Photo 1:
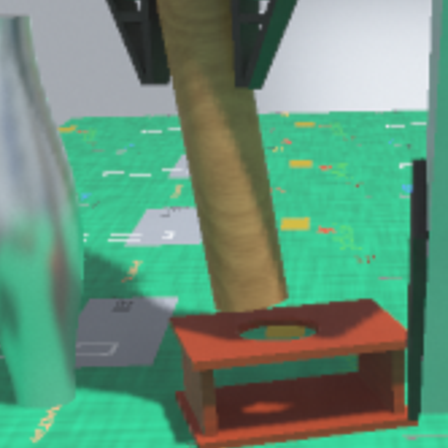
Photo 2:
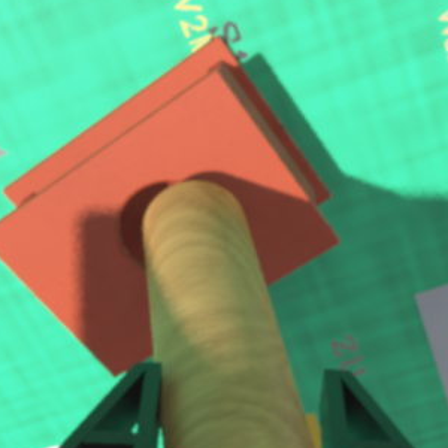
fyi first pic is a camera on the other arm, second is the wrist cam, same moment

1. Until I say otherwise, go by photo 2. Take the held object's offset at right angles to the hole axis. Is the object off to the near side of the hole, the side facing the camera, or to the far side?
near

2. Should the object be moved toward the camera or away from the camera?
away from the camera

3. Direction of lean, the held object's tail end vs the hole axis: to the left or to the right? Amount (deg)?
Right, 7 degrees

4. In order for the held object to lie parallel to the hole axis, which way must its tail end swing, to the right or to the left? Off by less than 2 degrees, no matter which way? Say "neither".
Left

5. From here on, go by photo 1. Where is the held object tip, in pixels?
[251, 302]

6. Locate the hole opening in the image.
[278, 328]

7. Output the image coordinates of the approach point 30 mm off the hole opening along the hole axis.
[271, 202]

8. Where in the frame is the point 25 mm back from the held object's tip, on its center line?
[232, 195]

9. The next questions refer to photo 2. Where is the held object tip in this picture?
[194, 228]

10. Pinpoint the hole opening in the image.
[172, 233]

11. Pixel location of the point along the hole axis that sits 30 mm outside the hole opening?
[160, 322]

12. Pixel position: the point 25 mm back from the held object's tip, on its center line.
[209, 304]

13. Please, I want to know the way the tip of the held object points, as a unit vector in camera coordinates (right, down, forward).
[-0.14, -0.55, 0.82]

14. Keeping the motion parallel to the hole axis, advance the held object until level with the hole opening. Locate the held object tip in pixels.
[196, 210]

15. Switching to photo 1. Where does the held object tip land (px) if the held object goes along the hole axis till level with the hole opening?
[253, 332]

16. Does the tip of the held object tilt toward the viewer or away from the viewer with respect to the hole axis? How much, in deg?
Toward, 3 degrees
